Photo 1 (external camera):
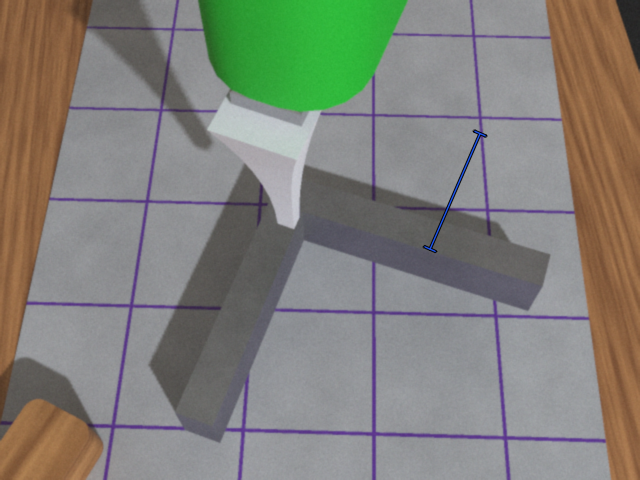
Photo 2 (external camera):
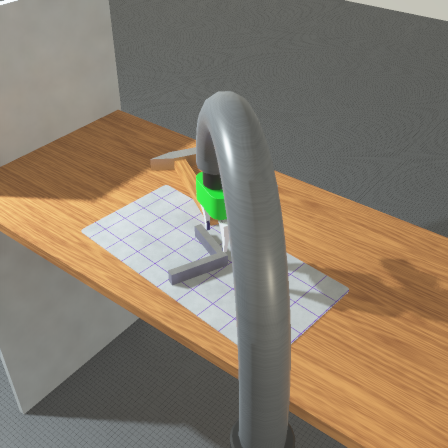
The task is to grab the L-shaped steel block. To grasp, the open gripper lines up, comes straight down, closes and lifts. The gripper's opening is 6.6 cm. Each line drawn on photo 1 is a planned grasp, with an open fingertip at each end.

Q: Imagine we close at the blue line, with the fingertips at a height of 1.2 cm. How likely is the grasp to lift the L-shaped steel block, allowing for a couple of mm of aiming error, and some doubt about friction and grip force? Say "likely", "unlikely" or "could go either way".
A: unlikely
